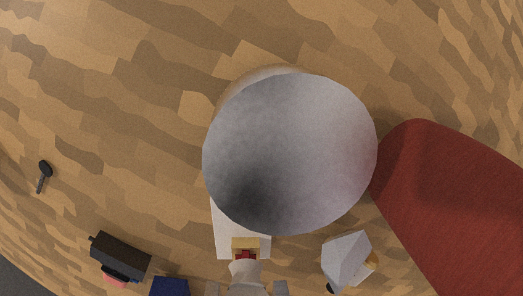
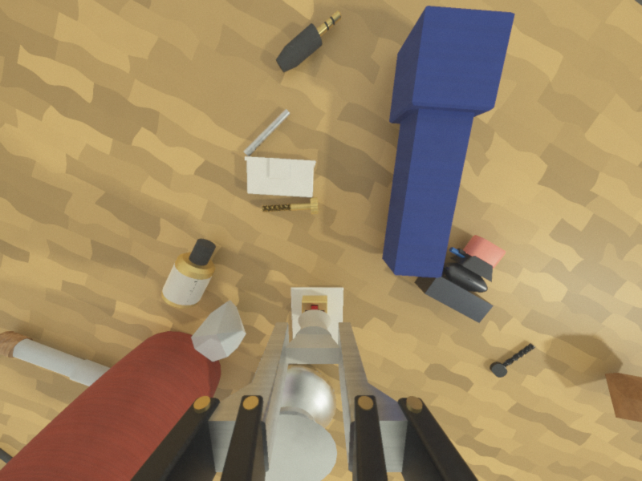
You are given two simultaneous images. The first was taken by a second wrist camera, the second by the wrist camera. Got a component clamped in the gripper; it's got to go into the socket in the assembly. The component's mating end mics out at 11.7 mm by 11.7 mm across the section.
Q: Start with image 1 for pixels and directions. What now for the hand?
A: It's lined up and straight, so slide it straight in.
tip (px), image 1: (245, 256)
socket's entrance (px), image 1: (245, 256)
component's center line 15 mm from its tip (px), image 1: (246, 277)
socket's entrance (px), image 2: (314, 313)
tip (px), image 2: (314, 313)
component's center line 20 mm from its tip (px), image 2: (313, 334)
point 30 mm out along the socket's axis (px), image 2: (313, 346)
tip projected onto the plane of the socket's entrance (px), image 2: (314, 313)
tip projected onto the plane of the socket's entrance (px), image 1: (245, 256)
